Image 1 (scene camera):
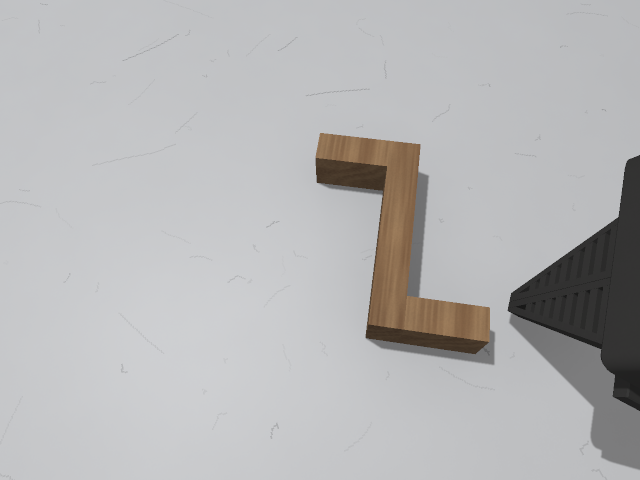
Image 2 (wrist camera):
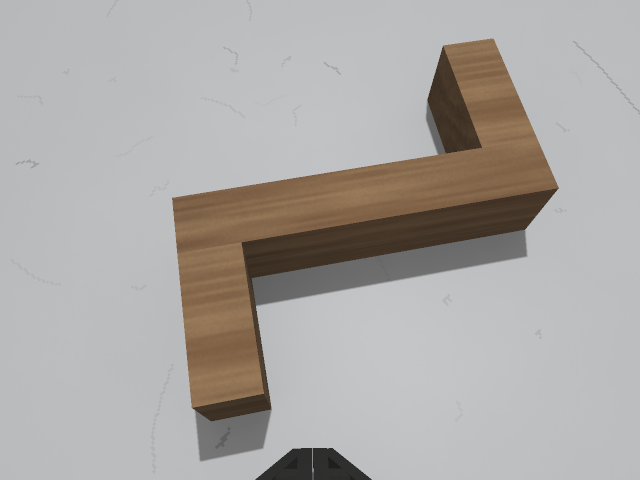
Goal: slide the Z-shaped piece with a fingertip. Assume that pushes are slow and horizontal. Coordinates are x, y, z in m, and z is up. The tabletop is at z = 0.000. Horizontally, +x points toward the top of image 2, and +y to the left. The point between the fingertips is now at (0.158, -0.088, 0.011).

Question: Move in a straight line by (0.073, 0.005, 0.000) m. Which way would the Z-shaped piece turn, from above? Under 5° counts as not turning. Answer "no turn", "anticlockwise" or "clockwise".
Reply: clockwise

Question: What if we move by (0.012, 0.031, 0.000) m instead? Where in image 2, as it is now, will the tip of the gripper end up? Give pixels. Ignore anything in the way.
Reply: (189, 411)
